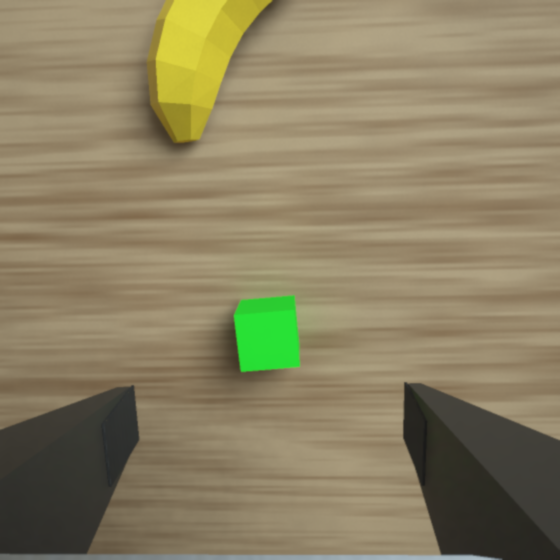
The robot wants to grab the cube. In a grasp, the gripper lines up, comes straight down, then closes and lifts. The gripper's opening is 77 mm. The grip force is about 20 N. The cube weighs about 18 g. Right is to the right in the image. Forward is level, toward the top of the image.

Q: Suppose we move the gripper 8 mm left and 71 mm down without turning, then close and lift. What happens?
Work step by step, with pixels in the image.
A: Open fingertips: [170, 333] and [348, 330]
Their height above the table: 35 mm
Way in: clear.
Between the pads: nothing. They close 8 mm short of it.
Answer: The fingers miss it, and close on air.
